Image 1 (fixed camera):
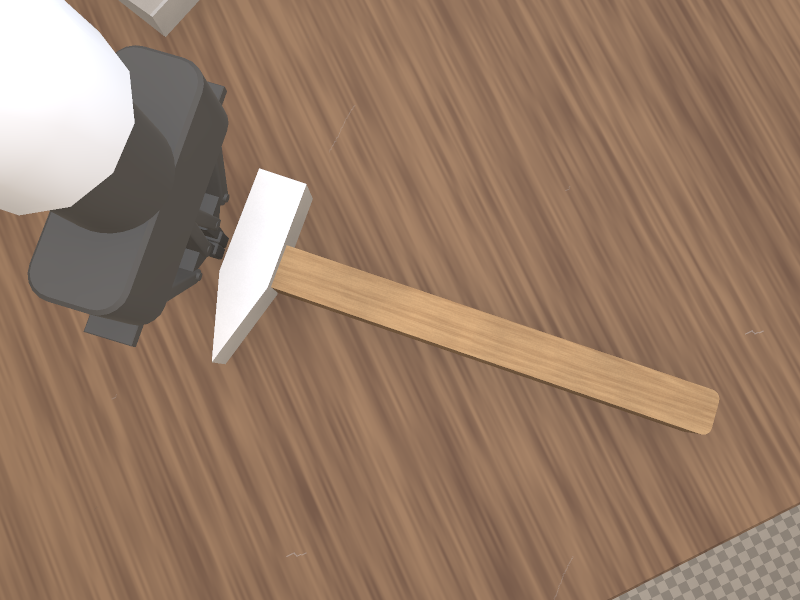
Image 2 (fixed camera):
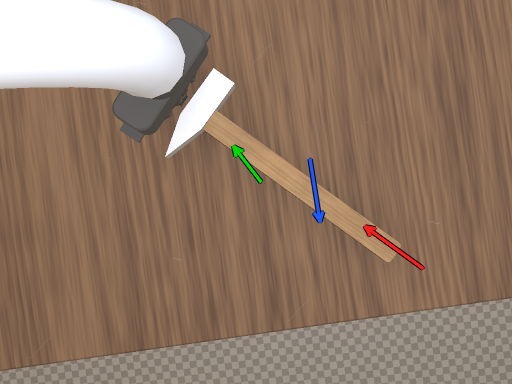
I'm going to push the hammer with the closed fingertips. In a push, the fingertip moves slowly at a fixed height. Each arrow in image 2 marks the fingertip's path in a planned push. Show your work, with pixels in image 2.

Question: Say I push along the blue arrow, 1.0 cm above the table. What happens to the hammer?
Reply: Center of mass: (214, 120)
Path: (310, 159) to (319, 221)
Looking along the push, its line passes 9.5 cm left of the center of mass.
Pushing on the left turns it clockwise.
Answer: It slides, and turns clockwise by about 15° (seen from above).
